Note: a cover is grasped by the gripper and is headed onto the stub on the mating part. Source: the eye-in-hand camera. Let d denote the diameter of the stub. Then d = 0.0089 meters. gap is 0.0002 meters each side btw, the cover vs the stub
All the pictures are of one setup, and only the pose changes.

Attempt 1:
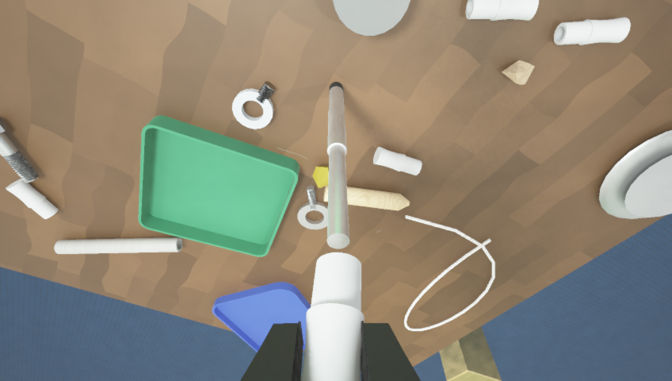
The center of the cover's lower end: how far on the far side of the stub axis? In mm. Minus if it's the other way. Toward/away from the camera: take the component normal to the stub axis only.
-13.5

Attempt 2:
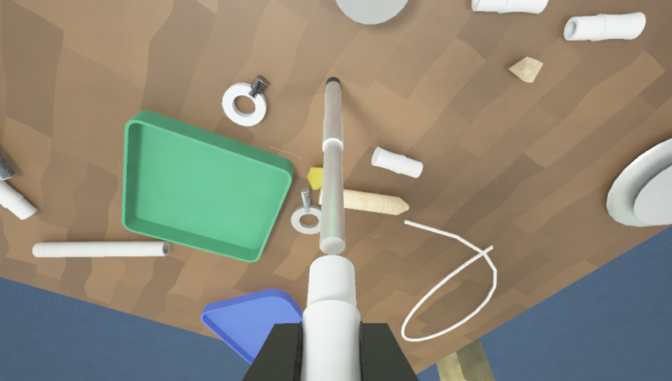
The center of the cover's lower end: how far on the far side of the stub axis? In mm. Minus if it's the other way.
0.0

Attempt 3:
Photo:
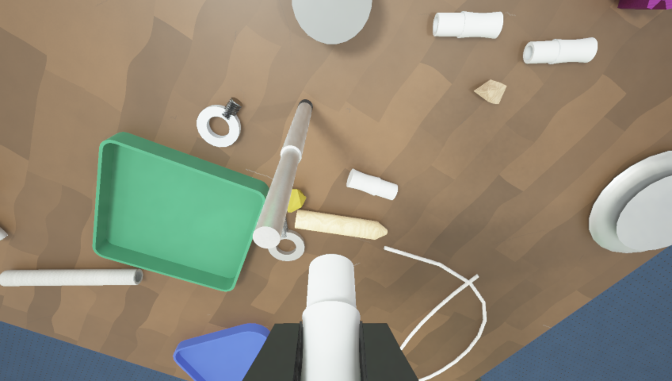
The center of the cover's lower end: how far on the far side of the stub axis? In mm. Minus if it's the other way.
2.4

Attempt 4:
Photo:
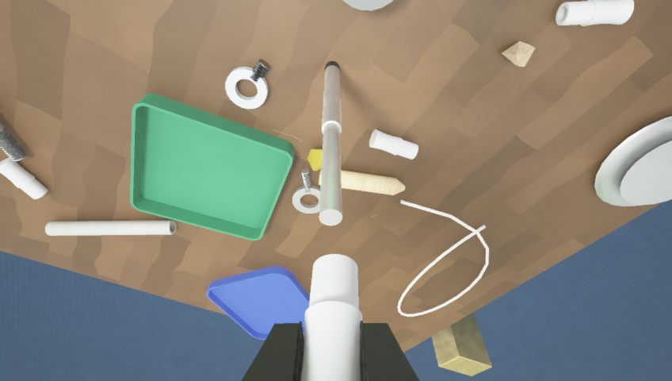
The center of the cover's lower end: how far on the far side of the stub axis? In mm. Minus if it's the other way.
-3.5

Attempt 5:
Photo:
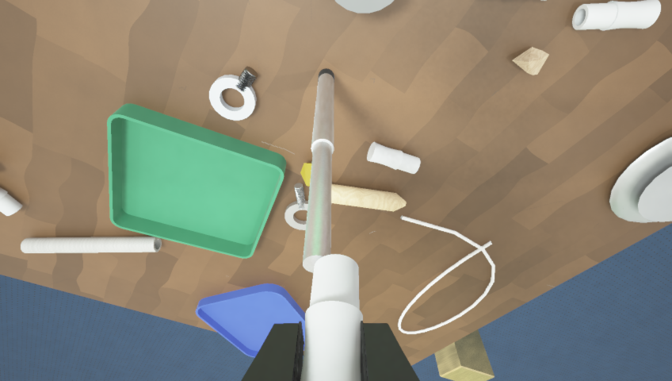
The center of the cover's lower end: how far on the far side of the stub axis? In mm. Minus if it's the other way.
1.0
